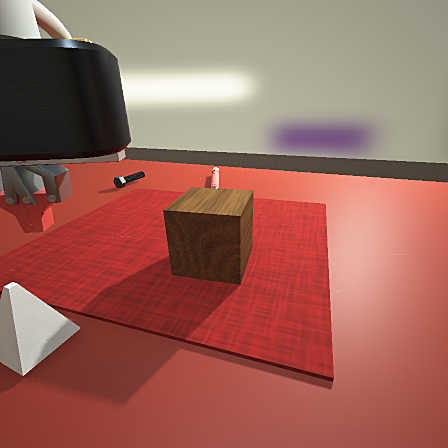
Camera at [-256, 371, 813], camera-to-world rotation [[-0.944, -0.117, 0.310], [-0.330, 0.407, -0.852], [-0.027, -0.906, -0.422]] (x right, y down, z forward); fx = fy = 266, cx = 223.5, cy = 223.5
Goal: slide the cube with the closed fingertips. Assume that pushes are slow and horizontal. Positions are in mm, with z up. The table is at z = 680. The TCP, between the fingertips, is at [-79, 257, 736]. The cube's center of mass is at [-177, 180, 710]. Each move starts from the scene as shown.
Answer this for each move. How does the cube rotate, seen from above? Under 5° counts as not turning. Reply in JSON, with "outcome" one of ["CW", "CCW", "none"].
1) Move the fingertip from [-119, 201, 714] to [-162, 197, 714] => {"outcome": "CCW"}
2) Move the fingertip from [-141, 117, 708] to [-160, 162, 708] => {"outcome": "CCW"}
